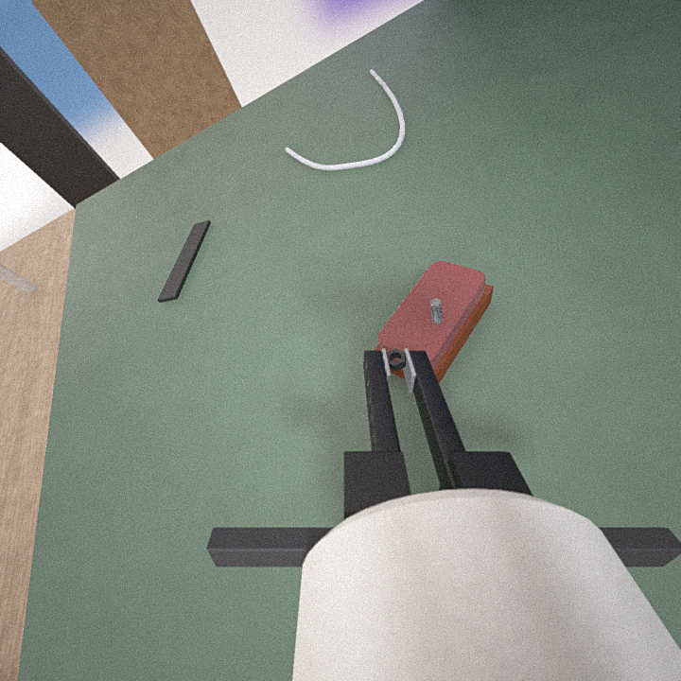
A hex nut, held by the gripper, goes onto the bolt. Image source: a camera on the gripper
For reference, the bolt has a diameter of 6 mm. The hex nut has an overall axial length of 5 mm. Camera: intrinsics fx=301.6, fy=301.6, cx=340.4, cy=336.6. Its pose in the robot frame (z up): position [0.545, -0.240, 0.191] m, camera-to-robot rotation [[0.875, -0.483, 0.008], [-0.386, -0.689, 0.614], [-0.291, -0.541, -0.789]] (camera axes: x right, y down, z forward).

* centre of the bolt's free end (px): [435, 302]
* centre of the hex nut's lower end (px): [396, 362]
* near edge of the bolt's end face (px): [436, 306]
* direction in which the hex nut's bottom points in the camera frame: [0.28, 0.65, 0.71]
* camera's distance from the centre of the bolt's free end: 18.2 cm
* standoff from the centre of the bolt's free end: 2.0 mm
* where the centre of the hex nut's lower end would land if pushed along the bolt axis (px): [397, 364]

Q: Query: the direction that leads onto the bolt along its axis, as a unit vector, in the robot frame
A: [0.00, 0.00, -1.00]

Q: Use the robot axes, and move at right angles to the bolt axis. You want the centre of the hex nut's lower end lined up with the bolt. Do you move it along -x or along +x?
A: +x

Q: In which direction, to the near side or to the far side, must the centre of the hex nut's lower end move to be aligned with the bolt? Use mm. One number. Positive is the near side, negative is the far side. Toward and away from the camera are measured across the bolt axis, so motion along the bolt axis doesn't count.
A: -36.8

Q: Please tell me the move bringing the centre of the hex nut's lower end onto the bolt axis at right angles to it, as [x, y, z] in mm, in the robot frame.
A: [38.5, 23.0, 0.0]

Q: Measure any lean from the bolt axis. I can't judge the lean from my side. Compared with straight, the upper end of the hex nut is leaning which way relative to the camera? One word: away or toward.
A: away

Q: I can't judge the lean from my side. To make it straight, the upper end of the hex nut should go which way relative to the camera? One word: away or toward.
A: toward

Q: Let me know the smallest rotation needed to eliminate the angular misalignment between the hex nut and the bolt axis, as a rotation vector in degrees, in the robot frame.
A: [7, -4, 0]
